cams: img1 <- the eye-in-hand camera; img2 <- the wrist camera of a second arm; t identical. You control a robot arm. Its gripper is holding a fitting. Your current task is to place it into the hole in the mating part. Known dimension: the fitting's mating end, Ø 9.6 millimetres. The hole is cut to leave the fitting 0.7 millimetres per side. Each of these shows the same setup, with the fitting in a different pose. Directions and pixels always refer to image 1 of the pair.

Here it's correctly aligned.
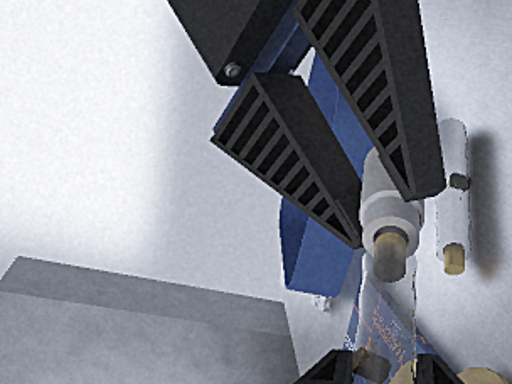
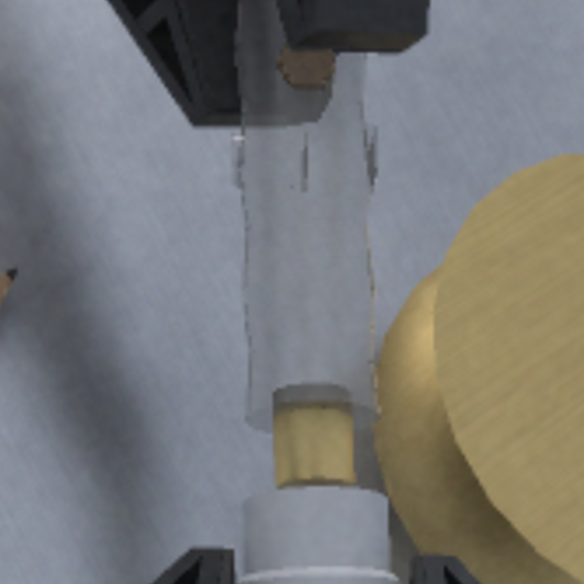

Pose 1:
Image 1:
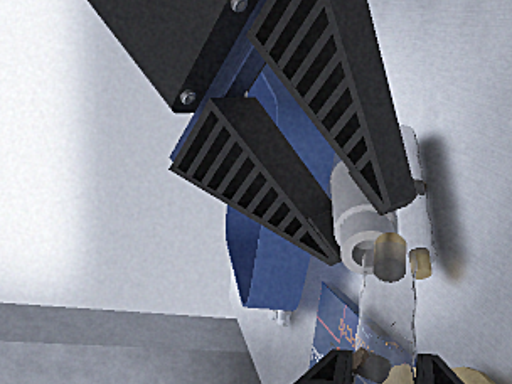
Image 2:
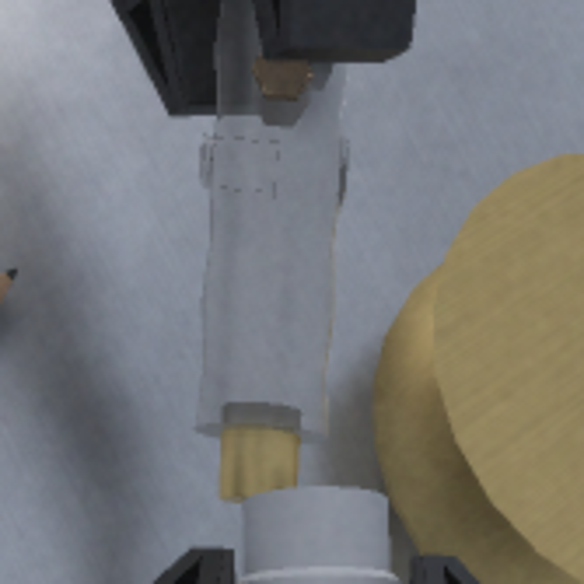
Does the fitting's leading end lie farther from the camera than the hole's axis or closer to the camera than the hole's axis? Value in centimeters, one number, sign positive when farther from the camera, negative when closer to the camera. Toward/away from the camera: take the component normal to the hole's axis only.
-0.32

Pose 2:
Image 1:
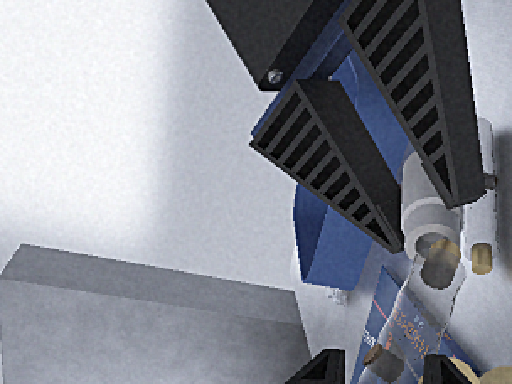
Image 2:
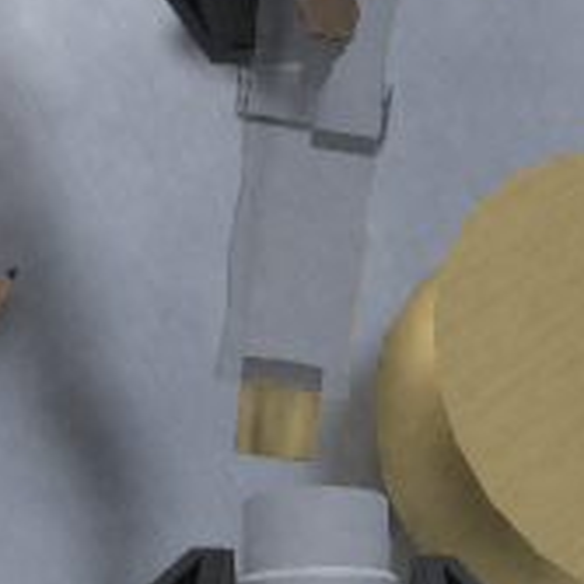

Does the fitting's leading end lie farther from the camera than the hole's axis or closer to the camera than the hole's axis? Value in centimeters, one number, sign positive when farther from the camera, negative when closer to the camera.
-0.28

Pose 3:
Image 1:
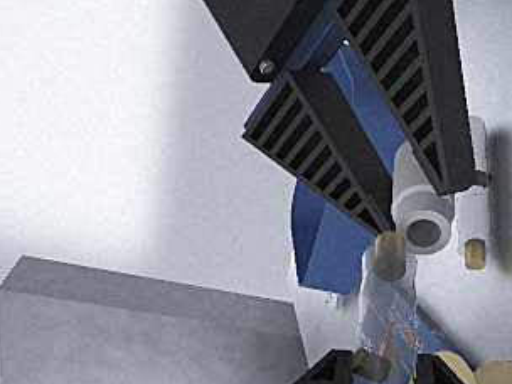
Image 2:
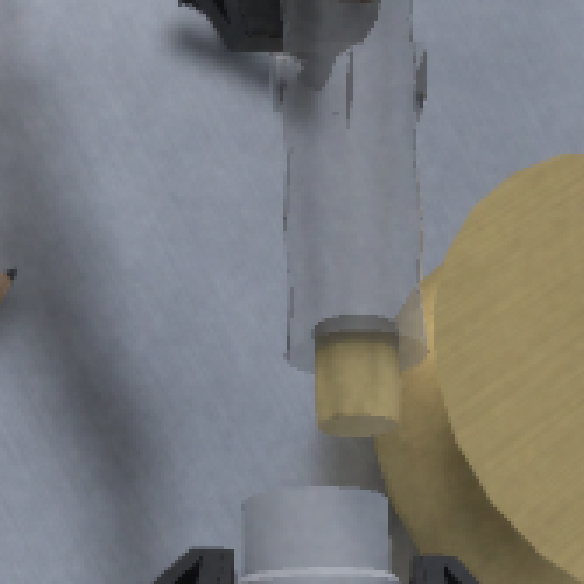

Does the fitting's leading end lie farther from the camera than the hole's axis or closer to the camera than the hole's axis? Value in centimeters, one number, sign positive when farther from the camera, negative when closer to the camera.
-0.16

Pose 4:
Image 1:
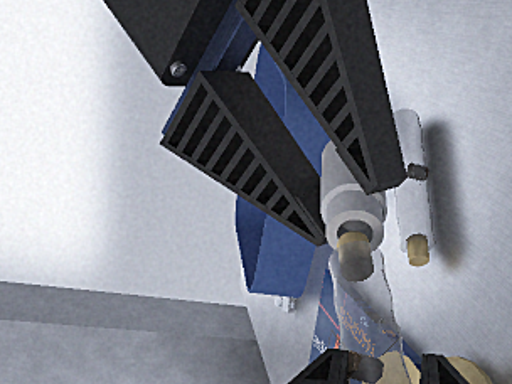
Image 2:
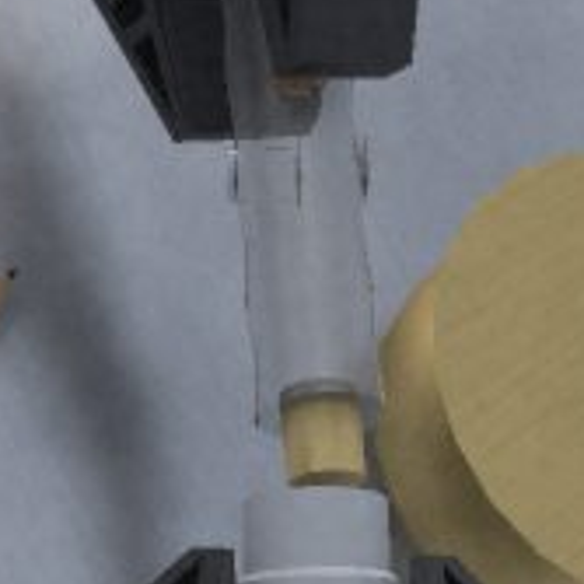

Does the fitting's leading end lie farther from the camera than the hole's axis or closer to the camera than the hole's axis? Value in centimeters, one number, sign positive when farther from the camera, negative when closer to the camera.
0.13

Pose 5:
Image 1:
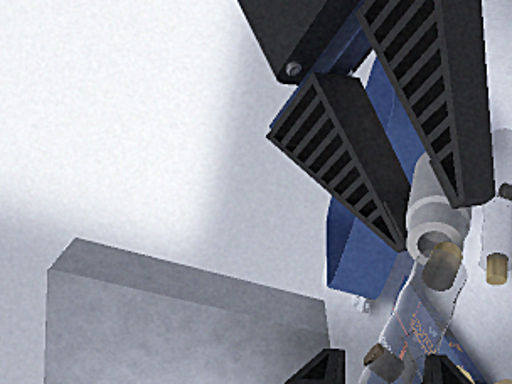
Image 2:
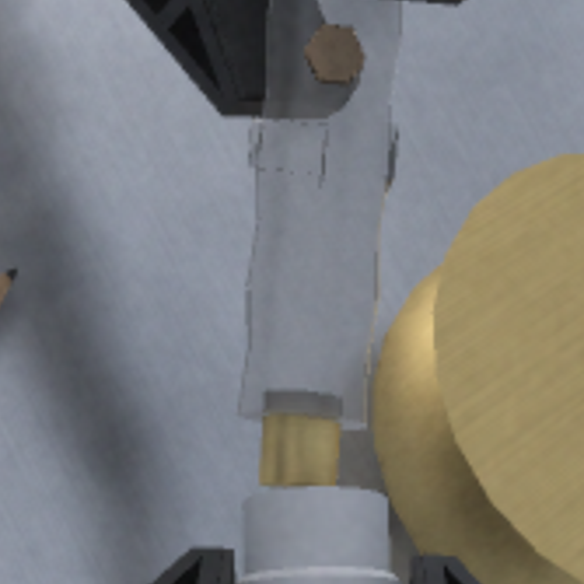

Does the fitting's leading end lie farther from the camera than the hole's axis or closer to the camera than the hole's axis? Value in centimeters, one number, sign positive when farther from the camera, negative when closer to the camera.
0.05
